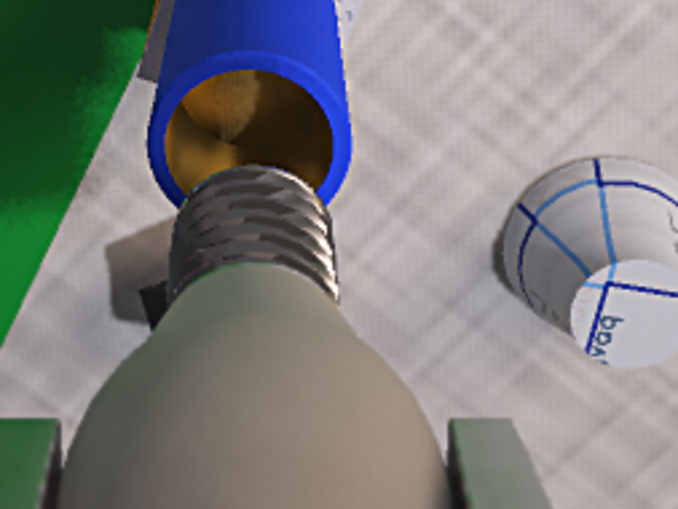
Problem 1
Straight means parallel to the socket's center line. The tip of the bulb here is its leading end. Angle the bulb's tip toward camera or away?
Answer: away

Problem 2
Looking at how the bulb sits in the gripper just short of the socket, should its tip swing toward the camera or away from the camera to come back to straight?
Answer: Its tip should swing 4° away from the camera.

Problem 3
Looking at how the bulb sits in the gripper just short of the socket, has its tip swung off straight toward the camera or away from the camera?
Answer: Its tip has swung 4° toward the camera.

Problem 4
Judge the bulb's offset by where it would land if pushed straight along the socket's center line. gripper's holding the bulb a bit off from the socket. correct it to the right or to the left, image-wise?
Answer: to the left

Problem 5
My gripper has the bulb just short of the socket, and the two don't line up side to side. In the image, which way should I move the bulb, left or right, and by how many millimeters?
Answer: Left, 0.7 mm

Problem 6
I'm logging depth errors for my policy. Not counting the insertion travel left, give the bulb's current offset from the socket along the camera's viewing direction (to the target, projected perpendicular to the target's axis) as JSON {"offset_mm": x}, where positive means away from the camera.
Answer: {"offset_mm": 5.9}

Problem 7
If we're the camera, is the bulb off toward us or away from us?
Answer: away from us
